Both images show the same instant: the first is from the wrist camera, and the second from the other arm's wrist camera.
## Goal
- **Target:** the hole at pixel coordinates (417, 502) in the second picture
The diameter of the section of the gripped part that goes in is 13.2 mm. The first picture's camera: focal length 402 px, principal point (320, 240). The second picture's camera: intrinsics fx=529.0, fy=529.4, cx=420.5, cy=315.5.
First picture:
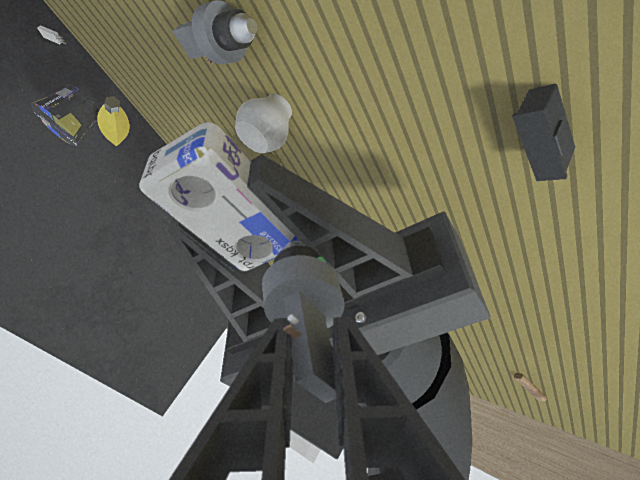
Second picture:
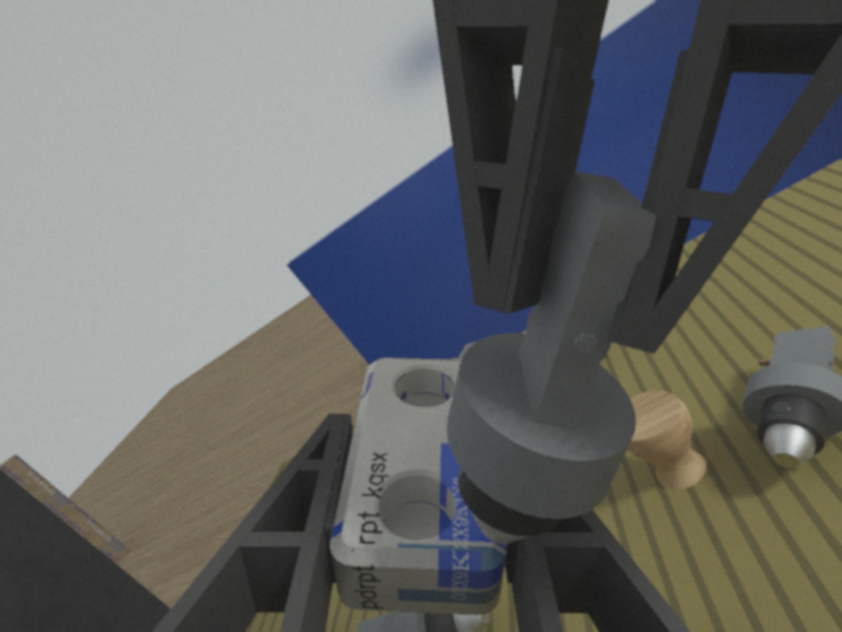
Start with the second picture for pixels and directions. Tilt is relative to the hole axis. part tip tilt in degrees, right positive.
-9
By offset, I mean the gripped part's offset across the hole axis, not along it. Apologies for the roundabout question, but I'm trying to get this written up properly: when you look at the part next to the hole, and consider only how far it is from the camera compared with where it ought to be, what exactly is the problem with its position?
It's too close to the camera
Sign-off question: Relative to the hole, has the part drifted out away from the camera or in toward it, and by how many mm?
In toward the camera, 5 mm
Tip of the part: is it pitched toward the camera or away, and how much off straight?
Toward, 4°
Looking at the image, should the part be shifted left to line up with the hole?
Yes
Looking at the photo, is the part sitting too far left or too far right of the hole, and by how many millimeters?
Too far right, 15 mm
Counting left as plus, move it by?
15 mm
